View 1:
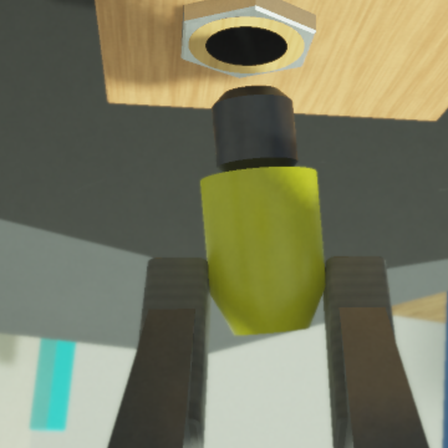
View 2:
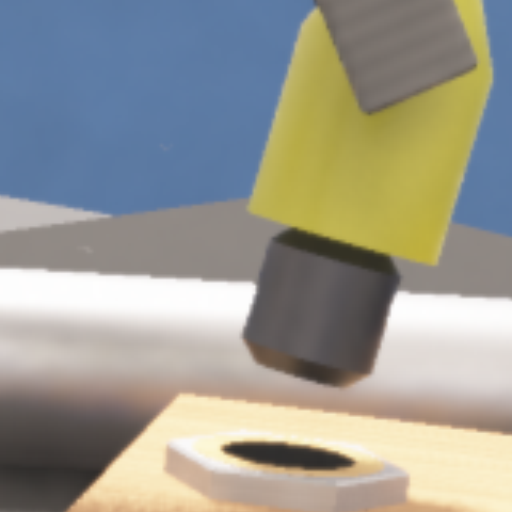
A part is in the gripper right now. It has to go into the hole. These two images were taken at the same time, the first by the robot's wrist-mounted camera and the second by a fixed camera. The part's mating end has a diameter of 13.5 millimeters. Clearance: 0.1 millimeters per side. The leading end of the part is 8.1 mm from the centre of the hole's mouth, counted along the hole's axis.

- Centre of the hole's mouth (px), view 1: [246, 46]
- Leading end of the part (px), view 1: [251, 93]
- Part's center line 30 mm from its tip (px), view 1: [266, 273]
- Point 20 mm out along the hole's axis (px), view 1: [247, 160]
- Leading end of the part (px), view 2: [300, 374]
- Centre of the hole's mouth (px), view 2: [287, 455]
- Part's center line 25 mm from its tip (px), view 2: [374, 128]
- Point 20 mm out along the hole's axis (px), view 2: [311, 255]
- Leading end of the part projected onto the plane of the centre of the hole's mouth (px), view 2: [291, 454]
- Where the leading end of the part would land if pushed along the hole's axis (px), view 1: [250, 47]
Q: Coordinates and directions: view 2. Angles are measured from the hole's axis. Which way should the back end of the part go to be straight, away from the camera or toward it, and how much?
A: Toward the camera, 5 degrees.
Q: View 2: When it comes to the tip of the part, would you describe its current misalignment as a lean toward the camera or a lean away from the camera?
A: Toward
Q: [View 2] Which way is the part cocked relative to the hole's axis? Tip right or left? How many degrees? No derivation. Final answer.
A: Left, 10 deg
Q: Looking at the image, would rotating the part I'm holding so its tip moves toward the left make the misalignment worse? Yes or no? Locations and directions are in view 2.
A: Yes
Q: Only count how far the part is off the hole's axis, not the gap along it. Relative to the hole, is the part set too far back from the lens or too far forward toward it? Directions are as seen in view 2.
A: Too far back from the lens, 0.7 mm.
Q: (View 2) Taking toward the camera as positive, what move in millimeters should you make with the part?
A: 0.7 mm
